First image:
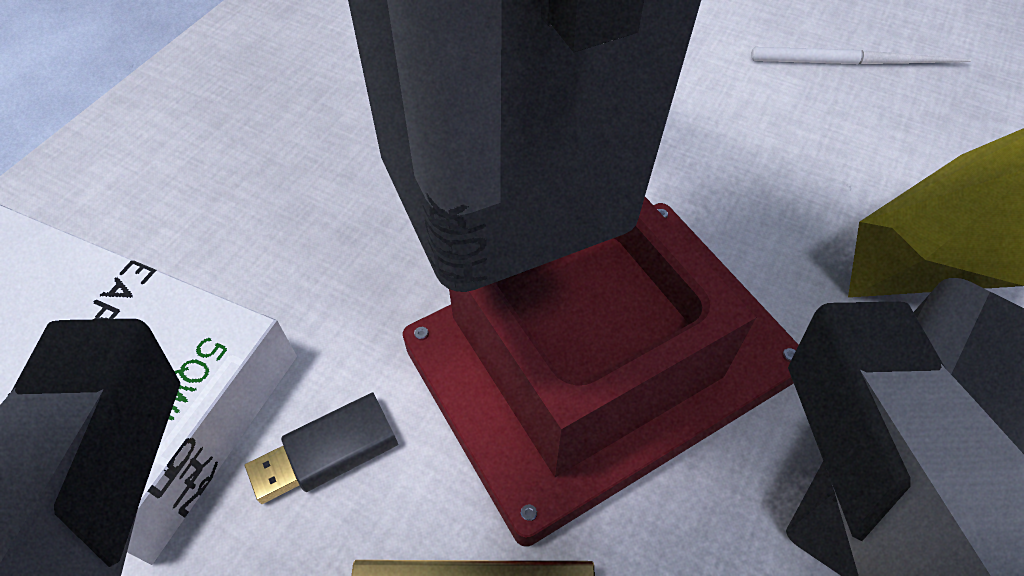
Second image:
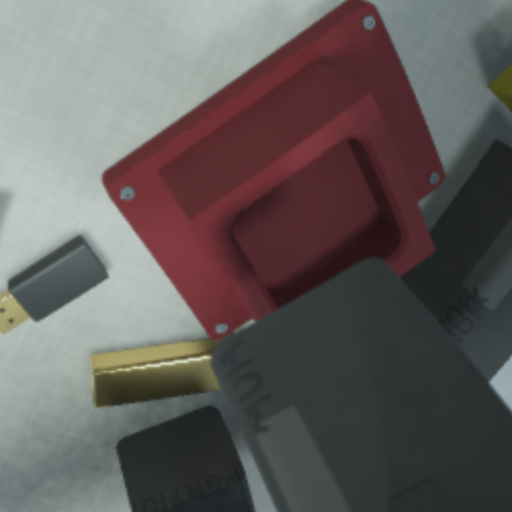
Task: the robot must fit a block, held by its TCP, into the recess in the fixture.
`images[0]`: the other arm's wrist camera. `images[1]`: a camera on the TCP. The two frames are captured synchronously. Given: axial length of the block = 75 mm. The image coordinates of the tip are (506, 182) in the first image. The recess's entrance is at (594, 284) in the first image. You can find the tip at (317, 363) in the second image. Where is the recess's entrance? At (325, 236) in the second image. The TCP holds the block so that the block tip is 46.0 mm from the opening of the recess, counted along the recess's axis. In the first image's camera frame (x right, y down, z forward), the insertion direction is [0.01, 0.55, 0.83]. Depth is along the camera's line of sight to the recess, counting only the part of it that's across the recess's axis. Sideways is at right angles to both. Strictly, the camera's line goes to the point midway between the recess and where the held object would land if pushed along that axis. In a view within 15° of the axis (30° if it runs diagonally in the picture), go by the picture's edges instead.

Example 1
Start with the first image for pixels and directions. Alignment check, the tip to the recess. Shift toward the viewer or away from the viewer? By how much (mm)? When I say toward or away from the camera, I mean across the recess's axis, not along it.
7.2 mm away
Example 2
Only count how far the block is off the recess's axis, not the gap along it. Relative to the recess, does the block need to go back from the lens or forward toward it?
Back from the lens, 7.2 mm.
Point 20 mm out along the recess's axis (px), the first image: (602, 238)
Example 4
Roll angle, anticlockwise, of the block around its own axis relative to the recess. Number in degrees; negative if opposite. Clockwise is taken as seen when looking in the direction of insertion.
-6
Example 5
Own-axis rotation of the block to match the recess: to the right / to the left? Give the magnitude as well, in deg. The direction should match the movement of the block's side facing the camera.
6° right
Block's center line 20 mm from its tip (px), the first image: (507, 113)
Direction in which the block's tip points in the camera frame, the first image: [-0.02, 0.51, 0.86]
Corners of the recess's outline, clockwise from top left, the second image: (227, 225), (359, 131), (409, 247), (290, 330)
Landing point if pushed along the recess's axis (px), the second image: (250, 263)
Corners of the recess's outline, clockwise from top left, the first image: (482, 260), (614, 197), (713, 308), (570, 387)
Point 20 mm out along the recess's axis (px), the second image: (357, 272)
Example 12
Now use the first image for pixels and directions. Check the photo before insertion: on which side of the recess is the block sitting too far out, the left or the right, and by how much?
The left, 22.7 mm
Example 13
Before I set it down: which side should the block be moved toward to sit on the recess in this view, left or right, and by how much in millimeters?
Right, 22.7 millimeters
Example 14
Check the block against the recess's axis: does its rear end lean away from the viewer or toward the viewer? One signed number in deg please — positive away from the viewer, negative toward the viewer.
-3
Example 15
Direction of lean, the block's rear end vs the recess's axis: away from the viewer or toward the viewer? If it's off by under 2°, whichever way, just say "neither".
Toward
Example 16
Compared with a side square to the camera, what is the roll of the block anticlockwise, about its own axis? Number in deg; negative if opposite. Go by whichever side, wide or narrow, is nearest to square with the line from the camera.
25
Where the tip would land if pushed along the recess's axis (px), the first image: (508, 300)
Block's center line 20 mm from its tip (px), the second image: (355, 424)
